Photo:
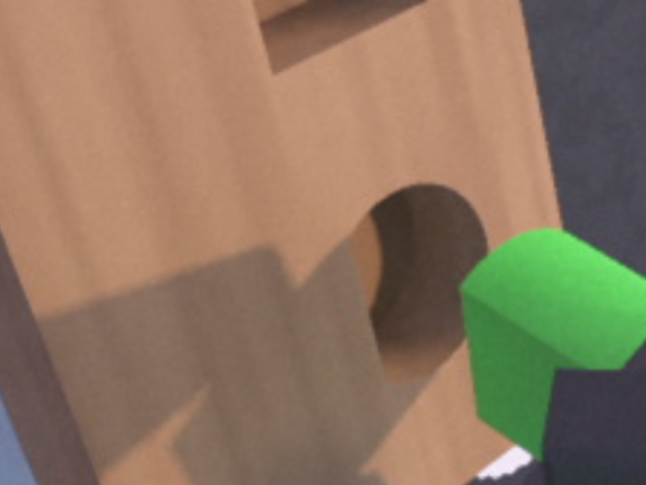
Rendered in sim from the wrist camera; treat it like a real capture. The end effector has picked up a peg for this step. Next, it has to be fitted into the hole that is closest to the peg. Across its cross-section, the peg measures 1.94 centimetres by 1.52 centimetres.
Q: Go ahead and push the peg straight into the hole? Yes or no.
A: No. Tilt the peg's tail end 10° toward the top of the picture and 5° to the near side, pivoting on its tip. Roll it 3° clockwise, as seen from its tail end. Shift the peg 2 mm to the near side. Then slide it straight in.
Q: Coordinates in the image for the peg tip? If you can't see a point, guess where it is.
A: (513, 324)
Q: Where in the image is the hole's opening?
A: (413, 284)
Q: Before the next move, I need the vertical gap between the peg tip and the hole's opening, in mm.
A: 12 mm
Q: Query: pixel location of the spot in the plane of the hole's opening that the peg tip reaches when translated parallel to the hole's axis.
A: (424, 291)
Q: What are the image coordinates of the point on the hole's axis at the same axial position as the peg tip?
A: (503, 317)
